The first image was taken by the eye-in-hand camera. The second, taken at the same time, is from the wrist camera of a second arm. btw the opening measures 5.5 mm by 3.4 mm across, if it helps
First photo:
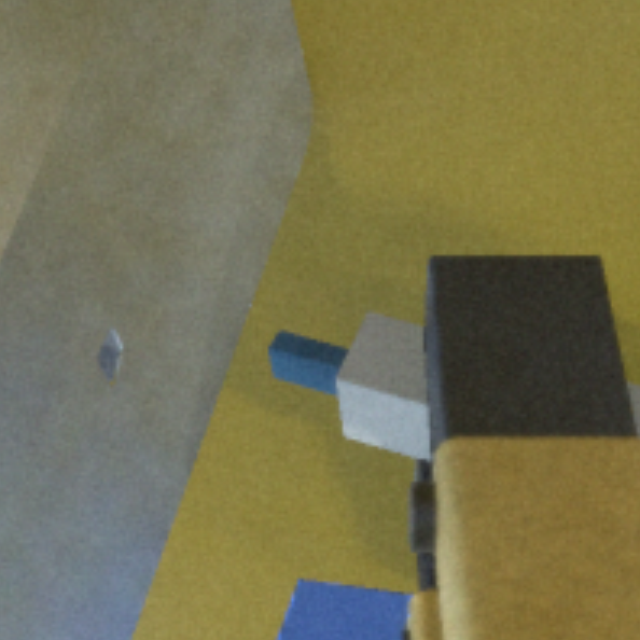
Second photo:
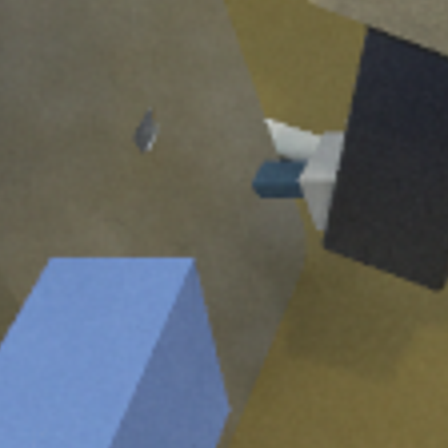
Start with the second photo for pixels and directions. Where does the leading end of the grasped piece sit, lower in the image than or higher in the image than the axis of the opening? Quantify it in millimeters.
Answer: 5.0 mm lower

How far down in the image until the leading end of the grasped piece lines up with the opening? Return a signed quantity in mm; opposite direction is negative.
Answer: -5.0

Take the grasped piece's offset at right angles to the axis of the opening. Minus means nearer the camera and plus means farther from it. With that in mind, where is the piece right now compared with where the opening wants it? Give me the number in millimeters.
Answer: +1.9 mm

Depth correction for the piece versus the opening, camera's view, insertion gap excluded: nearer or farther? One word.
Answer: nearer
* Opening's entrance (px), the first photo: [111, 355]
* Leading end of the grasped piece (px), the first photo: [276, 352]
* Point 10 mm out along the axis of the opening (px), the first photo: [214, 377]
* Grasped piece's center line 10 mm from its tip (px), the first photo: [378, 381]
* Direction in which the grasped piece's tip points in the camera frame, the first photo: [-0.92, -0.28, 0.27]
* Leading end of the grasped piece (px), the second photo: [260, 180]
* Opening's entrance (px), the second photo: [147, 132]
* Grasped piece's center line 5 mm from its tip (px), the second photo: [299, 180]
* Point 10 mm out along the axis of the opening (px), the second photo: [224, 137]
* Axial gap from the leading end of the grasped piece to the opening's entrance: 14.0 mm
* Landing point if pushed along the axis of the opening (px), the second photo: [152, 173]
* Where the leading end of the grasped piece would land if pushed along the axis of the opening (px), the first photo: [134, 322]

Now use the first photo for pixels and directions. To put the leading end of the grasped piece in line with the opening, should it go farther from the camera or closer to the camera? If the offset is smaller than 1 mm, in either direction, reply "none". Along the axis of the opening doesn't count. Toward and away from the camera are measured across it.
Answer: Closer

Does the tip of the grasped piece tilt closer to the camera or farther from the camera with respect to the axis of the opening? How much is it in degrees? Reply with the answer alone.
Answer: 2° farther
